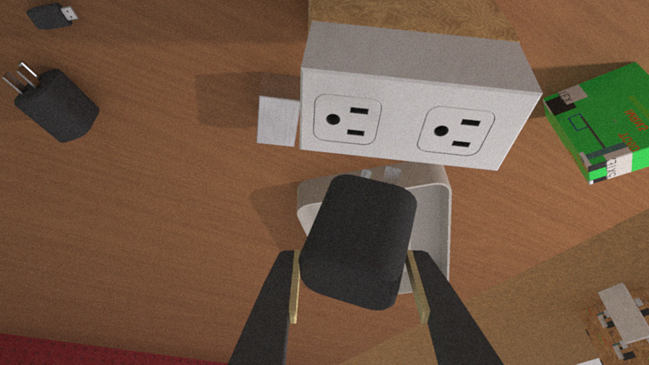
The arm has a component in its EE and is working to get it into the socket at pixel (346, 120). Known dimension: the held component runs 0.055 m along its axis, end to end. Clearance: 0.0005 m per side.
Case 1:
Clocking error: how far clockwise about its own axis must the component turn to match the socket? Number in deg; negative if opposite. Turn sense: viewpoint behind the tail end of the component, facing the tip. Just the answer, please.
3

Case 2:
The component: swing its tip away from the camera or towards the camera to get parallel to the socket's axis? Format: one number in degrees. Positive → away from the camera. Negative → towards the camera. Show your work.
If it were straight, the component would be seen about 47° from end-on
It's seen about 47° from end-on
Its tail end leans 47 - 47 = 0°
Answer: 0

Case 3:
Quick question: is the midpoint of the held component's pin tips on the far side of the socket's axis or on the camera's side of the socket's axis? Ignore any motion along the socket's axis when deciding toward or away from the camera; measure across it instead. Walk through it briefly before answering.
Tip at (380, 175), socket at (346, 120)
Gap along the axis ≈ 19.6 mm
Pushed straight in, it lands at (380, 145)
Its miss has a component of 23.6 px away from the camera
Scale that way ≈ 1.65 px/mm
Offset = 23.6 / 1.65 = 14.3 mm
Answer: Far side

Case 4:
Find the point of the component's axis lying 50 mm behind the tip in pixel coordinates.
(349, 272)

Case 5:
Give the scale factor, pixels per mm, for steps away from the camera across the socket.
1.7

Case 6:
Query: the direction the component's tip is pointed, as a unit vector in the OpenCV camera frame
[0.31, -0.71, 0.63]

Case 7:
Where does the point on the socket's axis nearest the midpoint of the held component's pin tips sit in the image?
(343, 151)
